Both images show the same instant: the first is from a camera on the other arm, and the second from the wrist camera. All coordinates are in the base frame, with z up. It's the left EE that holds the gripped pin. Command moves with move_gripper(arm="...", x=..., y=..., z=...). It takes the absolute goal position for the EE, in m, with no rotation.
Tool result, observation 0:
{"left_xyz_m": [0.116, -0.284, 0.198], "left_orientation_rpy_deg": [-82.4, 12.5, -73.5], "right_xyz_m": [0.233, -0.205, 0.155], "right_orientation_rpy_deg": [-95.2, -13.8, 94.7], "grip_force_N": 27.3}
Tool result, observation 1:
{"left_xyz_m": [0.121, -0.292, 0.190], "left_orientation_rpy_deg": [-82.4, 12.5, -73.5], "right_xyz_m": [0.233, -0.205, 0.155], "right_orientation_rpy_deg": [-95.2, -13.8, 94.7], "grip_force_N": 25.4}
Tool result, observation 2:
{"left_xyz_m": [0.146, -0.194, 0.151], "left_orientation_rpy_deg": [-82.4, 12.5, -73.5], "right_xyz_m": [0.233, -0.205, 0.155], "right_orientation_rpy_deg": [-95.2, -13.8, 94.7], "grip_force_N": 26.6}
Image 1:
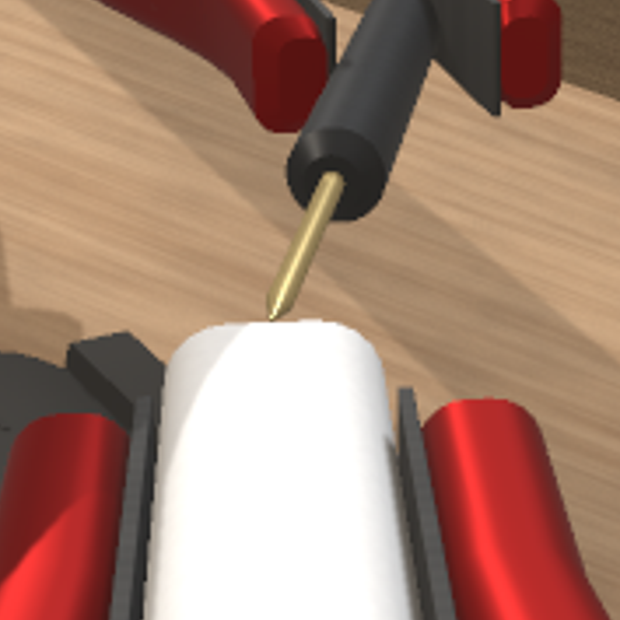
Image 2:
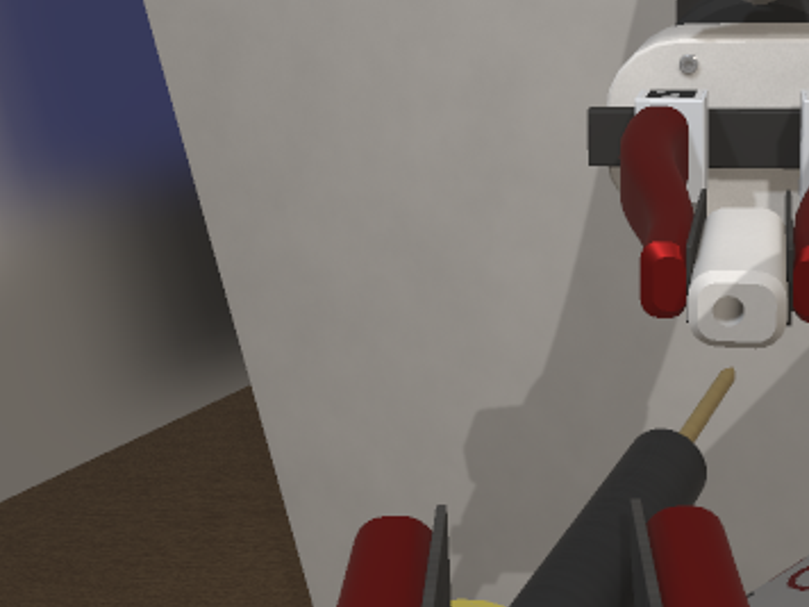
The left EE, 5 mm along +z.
move_gripper(arm="left", x=0.146, y=-0.194, z=0.156)
